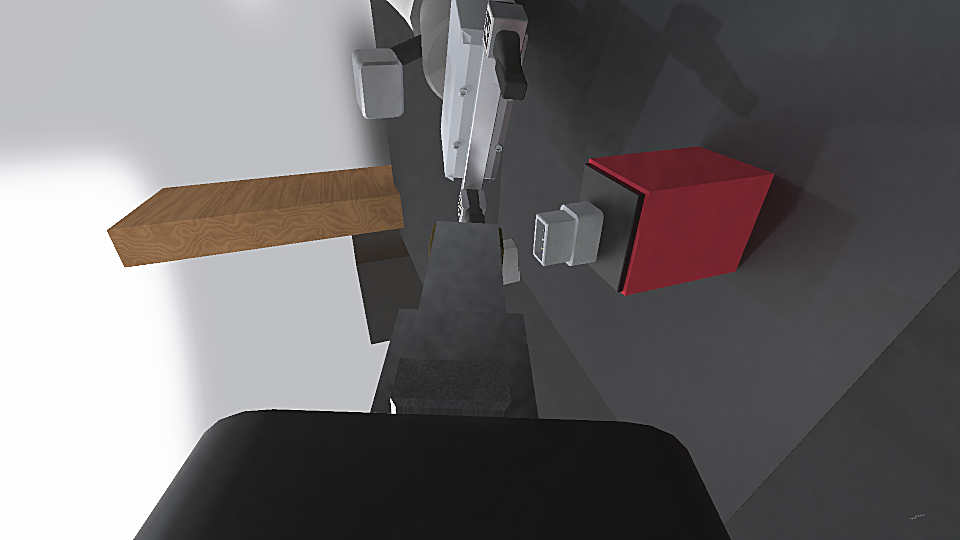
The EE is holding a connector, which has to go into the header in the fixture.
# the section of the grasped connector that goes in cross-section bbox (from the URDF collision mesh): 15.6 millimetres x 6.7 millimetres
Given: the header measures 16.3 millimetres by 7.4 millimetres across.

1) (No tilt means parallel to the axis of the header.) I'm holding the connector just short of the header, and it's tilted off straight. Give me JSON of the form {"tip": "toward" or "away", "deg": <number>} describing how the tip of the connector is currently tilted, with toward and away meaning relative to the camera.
{"tip": "toward", "deg": 9}
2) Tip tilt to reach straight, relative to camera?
9° away from the camera.
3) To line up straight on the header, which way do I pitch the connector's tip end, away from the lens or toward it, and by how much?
Away from the lens, 9°
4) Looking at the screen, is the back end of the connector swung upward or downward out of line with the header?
downward
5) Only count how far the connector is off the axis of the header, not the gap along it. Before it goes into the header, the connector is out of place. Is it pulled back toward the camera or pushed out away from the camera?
Pulled back
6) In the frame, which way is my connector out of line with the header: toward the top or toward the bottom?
bottom
